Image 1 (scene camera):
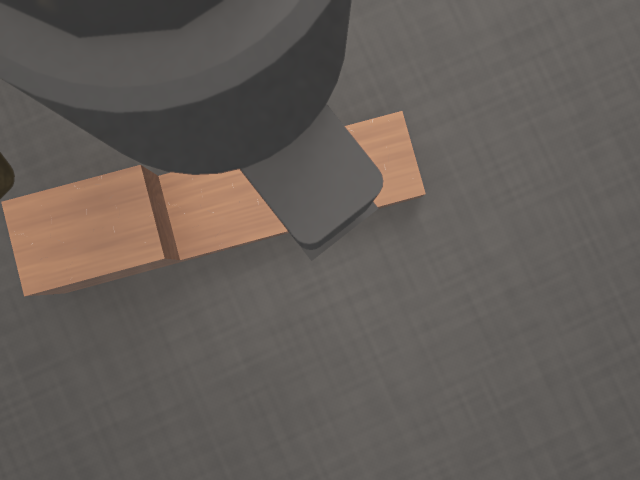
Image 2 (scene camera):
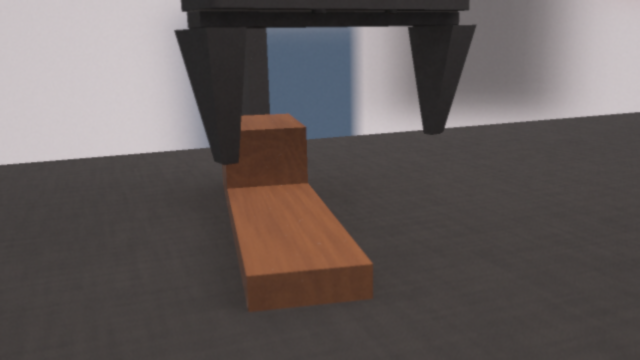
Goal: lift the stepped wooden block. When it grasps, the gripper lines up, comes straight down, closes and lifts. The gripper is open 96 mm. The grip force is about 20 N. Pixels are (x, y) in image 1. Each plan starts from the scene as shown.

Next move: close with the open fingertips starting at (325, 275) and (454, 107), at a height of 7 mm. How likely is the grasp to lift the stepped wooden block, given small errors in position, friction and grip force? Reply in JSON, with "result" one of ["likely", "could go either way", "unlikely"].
{"result": "unlikely"}

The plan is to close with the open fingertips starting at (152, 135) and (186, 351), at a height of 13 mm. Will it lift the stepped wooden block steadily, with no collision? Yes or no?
Yes
